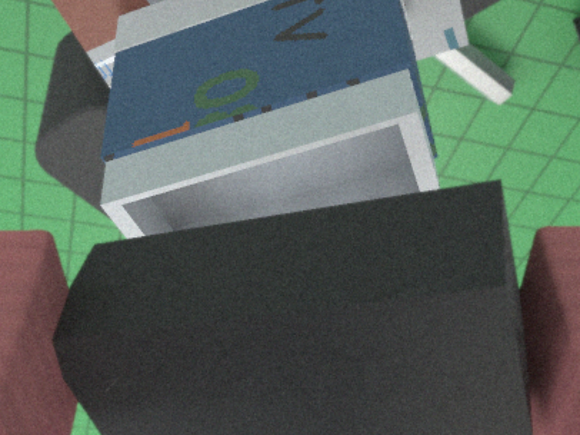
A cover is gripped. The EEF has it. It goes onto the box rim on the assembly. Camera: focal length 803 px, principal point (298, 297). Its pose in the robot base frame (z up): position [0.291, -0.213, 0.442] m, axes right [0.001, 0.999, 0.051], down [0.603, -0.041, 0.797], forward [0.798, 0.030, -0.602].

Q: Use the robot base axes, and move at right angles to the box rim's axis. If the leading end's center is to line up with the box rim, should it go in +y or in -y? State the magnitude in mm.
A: -y, 3 mm
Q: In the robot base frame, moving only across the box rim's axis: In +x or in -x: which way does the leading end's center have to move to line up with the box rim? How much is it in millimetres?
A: +x, 5 mm
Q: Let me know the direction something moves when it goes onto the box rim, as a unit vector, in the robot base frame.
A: [0.00, 0.00, -1.00]
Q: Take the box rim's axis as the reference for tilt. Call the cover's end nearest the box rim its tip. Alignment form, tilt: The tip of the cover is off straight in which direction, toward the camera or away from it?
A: The tip is off straight by 11.9° away from the camera.
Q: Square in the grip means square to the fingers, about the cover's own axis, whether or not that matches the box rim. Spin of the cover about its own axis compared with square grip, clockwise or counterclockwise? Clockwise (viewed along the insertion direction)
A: counterclockwise
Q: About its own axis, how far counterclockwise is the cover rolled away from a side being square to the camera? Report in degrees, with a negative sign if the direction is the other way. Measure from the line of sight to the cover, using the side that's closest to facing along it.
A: 26.7
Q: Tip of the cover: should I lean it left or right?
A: Left.
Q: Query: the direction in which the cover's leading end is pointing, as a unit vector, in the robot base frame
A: [0.20, 0.21, -0.96]
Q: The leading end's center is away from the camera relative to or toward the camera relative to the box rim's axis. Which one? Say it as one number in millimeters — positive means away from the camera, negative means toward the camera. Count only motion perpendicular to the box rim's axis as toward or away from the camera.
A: -5
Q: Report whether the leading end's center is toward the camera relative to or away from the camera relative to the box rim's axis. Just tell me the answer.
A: toward
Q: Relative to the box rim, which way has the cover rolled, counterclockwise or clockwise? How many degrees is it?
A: clockwise, 1.4°
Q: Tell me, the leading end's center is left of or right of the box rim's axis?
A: right
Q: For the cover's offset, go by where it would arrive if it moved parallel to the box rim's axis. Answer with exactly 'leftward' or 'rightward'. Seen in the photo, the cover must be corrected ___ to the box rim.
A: leftward
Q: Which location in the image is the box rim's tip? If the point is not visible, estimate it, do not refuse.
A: (273, 203)
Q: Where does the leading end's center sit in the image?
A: (307, 283)
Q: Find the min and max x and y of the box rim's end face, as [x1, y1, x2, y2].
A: [100, 111, 443, 277]
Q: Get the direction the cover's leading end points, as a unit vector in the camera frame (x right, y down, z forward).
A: [0.16, -0.65, 0.74]
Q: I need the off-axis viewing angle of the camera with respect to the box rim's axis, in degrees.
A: 46.2°
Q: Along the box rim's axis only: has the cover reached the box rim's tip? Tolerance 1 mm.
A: no
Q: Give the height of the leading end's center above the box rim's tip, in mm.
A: 18 mm
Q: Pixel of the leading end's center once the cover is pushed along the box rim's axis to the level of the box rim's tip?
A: (299, 173)
